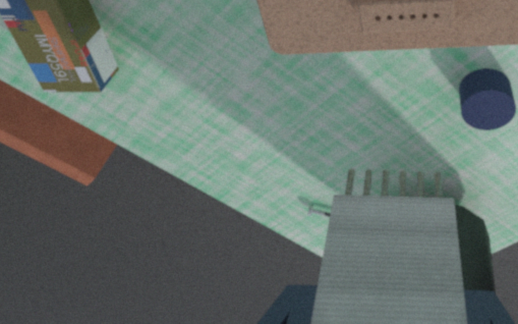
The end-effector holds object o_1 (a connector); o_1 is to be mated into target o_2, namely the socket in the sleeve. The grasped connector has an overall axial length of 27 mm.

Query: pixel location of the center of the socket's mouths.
(406, 17)
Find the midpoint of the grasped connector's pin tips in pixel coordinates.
(394, 172)
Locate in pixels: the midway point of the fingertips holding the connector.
(390, 303)
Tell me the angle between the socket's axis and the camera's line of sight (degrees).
33°
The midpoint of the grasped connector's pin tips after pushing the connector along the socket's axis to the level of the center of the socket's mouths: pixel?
(401, 18)
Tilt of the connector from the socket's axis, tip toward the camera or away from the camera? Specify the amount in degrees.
Away, 7°
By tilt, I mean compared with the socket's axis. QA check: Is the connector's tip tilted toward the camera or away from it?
The tip is tilted 7° away from the camera.
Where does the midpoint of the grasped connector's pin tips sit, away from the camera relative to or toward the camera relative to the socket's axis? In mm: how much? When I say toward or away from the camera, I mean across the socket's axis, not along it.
0 mm
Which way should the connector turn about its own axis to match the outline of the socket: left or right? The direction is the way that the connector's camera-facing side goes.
Left
